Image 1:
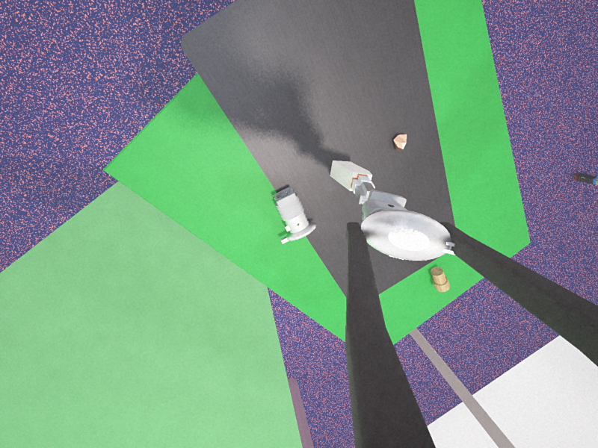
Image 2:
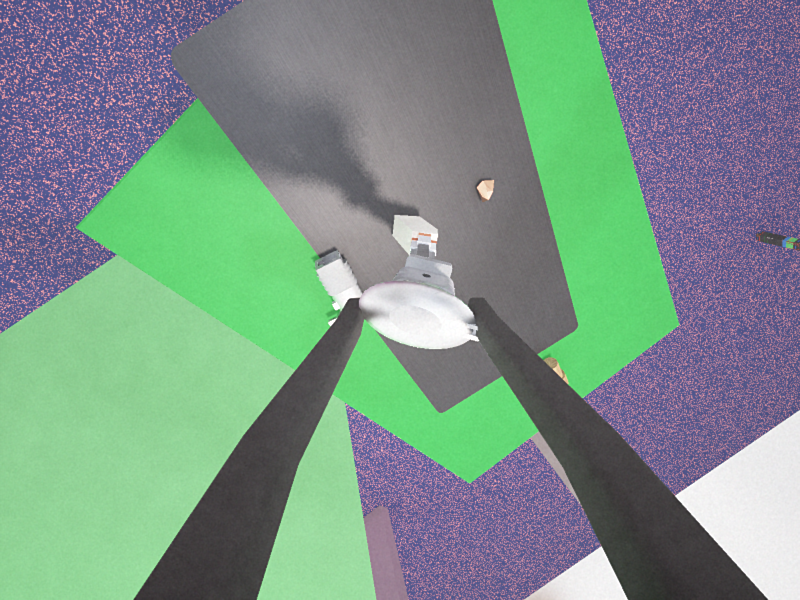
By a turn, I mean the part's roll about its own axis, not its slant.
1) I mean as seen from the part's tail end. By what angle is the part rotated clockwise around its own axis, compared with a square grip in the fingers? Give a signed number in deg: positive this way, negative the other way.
+12
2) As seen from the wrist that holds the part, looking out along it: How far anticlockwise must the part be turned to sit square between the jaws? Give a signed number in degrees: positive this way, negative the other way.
+12
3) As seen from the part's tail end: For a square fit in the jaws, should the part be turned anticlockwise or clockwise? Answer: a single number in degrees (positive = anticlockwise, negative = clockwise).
+12
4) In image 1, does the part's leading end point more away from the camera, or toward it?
Away
